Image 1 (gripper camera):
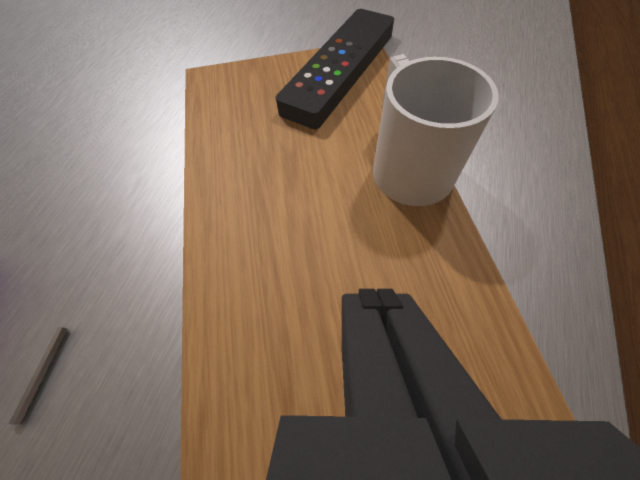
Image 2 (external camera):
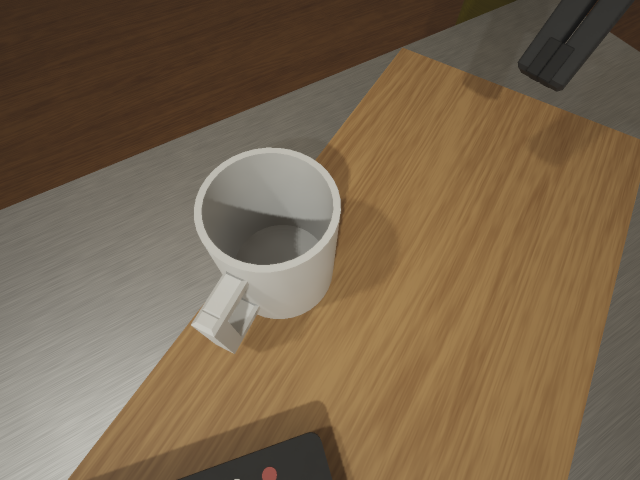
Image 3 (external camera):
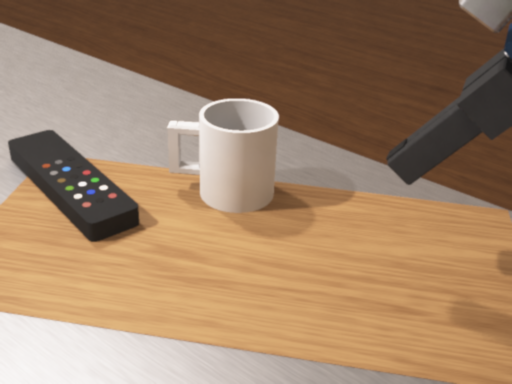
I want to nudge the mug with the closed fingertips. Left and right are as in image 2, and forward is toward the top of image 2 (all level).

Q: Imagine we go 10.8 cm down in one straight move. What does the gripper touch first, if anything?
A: The table
